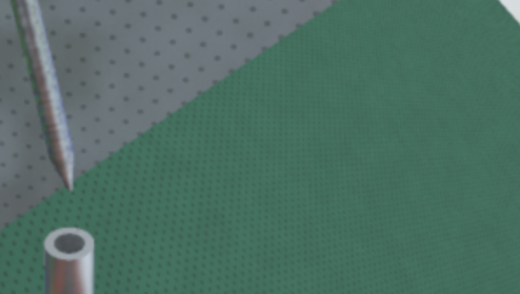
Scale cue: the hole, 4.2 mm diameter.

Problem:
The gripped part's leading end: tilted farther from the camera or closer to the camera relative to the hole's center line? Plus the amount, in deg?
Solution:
13.7 deg closer

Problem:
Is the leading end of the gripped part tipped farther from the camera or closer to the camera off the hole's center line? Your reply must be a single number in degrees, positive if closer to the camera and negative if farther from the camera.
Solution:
13.7

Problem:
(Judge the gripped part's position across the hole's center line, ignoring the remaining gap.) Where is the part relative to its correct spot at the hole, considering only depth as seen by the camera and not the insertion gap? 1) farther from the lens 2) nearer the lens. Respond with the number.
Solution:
2

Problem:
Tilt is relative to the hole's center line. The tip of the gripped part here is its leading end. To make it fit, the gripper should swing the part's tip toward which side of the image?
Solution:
Left

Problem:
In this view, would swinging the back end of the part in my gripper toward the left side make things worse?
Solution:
Yes

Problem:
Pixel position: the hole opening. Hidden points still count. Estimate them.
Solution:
[69, 243]

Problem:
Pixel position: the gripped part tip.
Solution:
[70, 190]

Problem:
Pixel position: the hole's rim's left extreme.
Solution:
[53, 243]

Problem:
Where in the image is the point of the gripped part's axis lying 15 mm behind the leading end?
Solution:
[43, 80]

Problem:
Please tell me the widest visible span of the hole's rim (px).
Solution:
32

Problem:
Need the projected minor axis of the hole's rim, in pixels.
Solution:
20

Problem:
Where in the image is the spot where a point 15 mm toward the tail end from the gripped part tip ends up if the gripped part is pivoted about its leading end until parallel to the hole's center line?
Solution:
[70, 89]

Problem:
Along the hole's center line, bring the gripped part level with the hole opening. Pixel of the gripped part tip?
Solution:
[70, 251]
